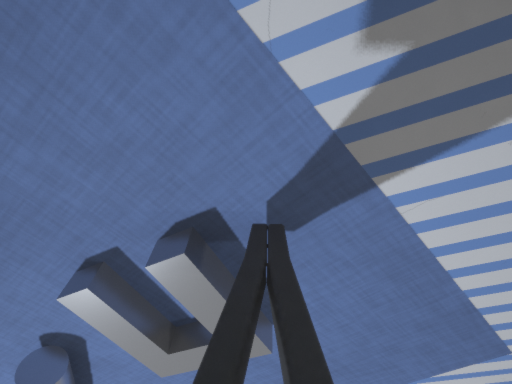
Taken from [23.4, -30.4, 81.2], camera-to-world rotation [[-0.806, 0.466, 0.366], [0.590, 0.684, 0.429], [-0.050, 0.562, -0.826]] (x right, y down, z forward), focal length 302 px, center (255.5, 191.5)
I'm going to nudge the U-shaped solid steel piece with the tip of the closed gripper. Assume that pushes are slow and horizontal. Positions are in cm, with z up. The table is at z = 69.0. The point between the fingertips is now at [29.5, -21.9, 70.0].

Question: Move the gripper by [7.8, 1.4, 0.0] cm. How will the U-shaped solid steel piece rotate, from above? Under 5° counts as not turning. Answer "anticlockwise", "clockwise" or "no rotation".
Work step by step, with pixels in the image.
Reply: The push goes from [267, 239] to [176, 304].
In the image, it goes mostly left.
The center of mass is at [180, 318].
The push's line passes above the center of mass.
Pushing left, above the center of mass, turns it counterclockwise.
Answer: anticlockwise

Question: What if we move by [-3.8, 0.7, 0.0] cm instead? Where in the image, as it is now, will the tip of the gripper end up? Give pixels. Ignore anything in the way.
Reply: [343, 215]

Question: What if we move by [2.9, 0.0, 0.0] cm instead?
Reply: [223, 260]
